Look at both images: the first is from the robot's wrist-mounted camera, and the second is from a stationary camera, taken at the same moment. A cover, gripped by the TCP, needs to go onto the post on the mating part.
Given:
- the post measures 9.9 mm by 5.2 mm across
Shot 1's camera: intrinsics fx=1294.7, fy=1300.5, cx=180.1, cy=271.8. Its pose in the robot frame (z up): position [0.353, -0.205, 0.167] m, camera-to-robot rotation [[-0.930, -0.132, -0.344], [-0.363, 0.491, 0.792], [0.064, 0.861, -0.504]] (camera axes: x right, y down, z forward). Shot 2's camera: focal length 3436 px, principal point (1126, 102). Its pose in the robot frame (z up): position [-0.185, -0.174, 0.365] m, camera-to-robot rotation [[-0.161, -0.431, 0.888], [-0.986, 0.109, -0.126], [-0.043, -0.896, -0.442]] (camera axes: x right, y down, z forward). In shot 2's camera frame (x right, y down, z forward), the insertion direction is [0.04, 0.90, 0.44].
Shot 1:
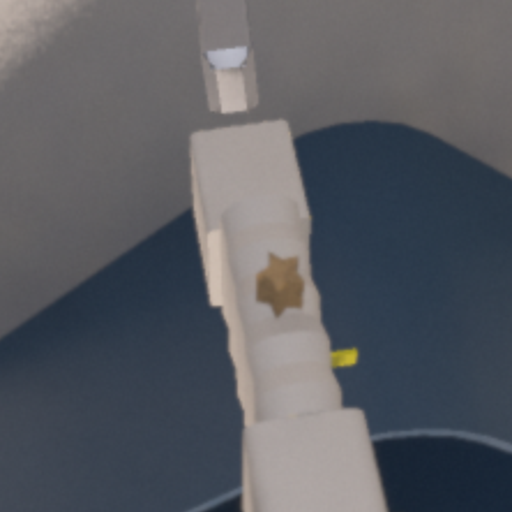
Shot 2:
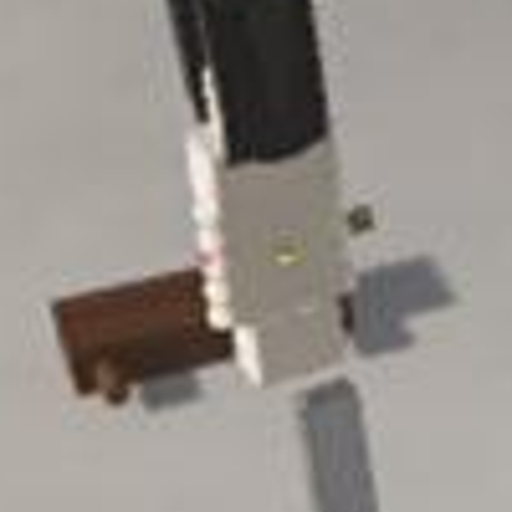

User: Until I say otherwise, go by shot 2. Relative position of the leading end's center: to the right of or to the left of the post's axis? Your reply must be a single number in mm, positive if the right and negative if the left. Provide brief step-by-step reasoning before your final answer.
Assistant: Leading end at (292, 361), post at (324, 387)
Gap along the axis ≈ 6.5 mm
Pushed straight on, it lands at (298, 396)
Its miss has a component of 26.6 px to the left
Scale that way ≈ 6.44 px/mm
Offset = 26.6 / 6.44 = 4.1 mm
Final answer: -4.1

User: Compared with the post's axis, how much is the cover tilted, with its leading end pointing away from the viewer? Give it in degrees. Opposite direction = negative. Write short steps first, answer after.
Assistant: If it were straight, the cover would be seen about 61° from end-on
It's seen about 57° from end-on
Its tail end leans 61 - 57 = 4° toward the viewer, so its leading end points away from the viewer
Final answer: 4

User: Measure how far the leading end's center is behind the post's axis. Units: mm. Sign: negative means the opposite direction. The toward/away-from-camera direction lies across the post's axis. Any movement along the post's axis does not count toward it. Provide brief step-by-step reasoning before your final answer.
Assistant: Shot 2: leading end at (292, 361), post at (324, 387)
Shot 1: leading end at (238, 166), post at (231, 90)
Let g be the gap along the axis, d the offset away from shot 2's camera, and s the offset to the right in shot 2
s ≈ -4.1 mm
In shot 2 it looks 4.9 mm out along the axis: 0.87 g + 0.49 d = 4.9
In shot 1 it looks -0.1 mm across the axis (right is positive): -0.94 d + 0.33 s = -0.1
Solving: g = 6.4 mm, d = -1.3 mm
Final answer: -1.3

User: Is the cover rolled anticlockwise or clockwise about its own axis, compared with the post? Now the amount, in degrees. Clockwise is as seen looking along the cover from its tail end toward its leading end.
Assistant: clockwise, 4°

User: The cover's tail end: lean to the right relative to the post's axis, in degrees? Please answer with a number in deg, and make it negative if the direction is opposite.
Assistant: 2

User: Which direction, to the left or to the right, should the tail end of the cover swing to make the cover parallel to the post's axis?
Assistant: left
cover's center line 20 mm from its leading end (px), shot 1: (273, 338)
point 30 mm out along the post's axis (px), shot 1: (259, 354)
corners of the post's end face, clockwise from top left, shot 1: (209, 66), (246, 62), (252, 112), (217, 116)
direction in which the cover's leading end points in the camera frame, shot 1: [-0.14, -0.85, 0.51]
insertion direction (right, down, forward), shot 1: [-0.06, -0.86, 0.50]
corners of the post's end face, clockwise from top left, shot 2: (295, 391), (342, 374), (352, 383), (305, 400)
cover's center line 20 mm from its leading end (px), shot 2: (278, 255)
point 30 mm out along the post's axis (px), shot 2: (296, 222)
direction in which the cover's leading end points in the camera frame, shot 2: [-0.01, 0.87, 0.50]
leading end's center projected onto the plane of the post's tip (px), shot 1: (233, 116)

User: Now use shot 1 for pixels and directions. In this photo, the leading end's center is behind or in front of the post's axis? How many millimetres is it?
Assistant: behind, 4.4 mm

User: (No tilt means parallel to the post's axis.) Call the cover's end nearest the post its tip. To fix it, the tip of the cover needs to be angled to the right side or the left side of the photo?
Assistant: It needs to be angled to the right side.
